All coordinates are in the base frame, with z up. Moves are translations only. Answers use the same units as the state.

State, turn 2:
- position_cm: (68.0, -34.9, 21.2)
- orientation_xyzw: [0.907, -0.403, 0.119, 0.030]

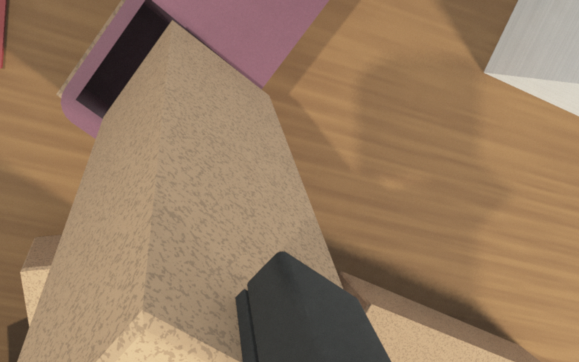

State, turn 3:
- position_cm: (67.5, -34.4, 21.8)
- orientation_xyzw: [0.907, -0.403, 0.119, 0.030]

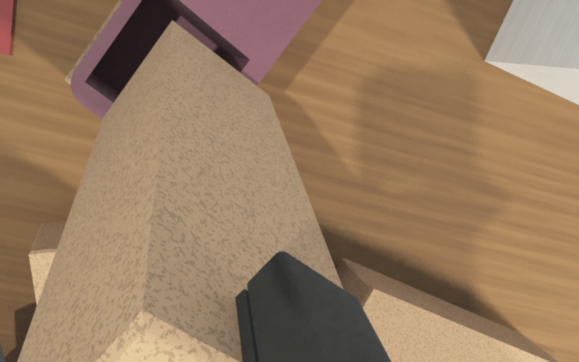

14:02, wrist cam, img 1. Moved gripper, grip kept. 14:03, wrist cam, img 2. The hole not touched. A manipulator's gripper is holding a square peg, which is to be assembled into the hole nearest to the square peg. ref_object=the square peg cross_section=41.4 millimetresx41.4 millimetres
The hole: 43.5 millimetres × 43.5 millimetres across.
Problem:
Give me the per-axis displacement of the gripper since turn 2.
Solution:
(-0.5, 0.5, 0.6)
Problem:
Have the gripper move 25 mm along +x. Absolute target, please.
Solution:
(70.0, -34.4, 21.8)
